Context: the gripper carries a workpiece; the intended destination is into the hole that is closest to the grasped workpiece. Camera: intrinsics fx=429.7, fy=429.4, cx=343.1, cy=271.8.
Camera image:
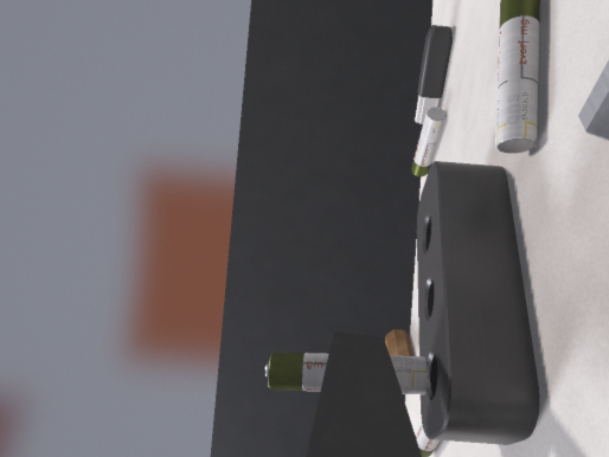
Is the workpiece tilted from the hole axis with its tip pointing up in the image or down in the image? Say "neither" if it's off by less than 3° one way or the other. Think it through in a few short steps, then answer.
Tip at (425, 375)
30 mm back along its center line: (319, 372)
If it were straight, that would be at (320, 367)
The difference has a component of 4.6 px down in the image
At about 3.61 px/mm, that's 4.6 / 3.61 = 1.3 mm
Its rear end leans asin(1.3 / 30) = 2° that way, so its tip points up in the image
Answer: neither

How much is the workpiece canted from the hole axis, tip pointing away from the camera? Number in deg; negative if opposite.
-1
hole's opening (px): (431, 374)
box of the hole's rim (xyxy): [427, 353, 436, 396]
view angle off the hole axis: 77°
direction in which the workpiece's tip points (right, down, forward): [1.00, 0.03, 0.00]
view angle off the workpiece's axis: 79°
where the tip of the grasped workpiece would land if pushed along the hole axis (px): (431, 375)
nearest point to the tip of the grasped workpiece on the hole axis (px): (425, 374)
